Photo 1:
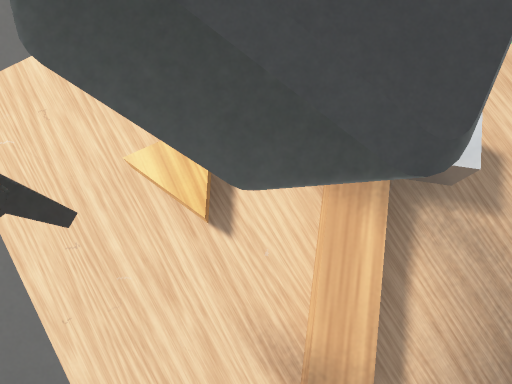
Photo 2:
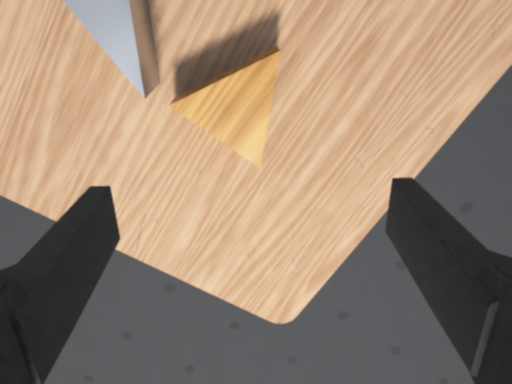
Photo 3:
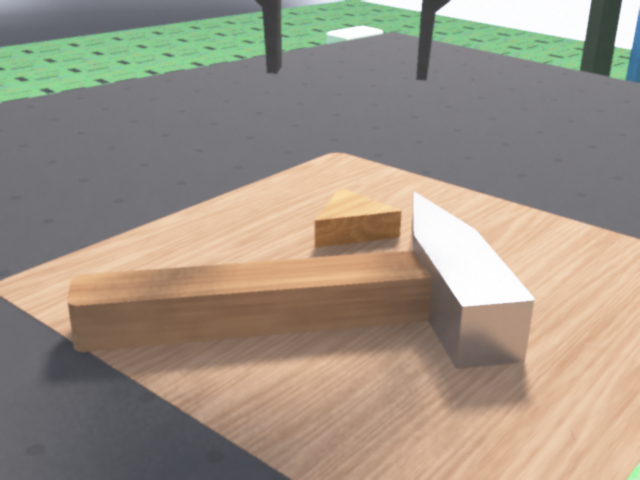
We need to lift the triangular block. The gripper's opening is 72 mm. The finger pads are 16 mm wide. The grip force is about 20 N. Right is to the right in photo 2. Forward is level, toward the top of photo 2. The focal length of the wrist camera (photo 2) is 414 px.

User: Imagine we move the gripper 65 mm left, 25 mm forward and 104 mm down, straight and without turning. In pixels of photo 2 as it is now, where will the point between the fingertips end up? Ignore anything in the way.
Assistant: (108, 56)

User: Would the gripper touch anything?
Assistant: Yes.
